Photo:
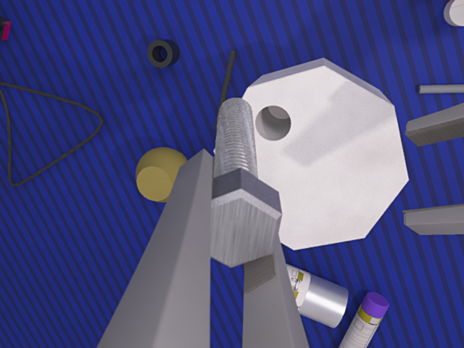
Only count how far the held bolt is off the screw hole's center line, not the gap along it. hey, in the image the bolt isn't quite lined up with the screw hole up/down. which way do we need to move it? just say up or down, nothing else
down

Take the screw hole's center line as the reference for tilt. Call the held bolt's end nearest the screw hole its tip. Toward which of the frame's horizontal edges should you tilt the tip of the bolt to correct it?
Toward the bottom edge

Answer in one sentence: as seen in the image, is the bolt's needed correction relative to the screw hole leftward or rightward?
Its needed correction is rightward.

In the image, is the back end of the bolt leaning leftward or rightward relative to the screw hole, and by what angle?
Rightward, 10°
